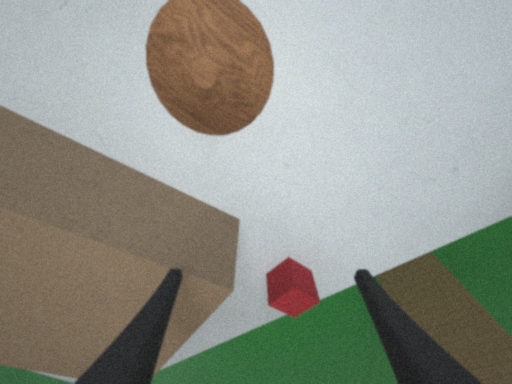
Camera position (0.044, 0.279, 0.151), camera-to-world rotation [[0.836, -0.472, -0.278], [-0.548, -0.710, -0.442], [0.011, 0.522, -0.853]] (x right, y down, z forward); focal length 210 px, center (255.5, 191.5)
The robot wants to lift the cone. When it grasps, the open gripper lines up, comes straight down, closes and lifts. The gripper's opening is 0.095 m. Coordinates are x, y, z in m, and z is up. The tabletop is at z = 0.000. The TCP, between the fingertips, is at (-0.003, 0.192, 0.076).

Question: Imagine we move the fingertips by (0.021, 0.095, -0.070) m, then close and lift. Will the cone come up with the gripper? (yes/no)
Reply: no

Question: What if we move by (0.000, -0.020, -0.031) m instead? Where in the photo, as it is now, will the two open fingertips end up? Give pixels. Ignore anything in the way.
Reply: (214, 250) and (346, 251)

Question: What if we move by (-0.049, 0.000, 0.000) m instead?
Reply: (121, 302) and (277, 302)

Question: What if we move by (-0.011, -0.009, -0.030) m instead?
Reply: (191, 249) and (326, 250)

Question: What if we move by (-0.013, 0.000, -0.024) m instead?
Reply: (177, 248) and (321, 249)

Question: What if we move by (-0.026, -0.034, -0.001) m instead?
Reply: (189, 314) and (333, 314)

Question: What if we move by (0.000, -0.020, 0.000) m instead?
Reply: (205, 291) and (366, 291)

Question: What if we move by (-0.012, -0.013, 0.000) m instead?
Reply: (182, 293) and (342, 293)
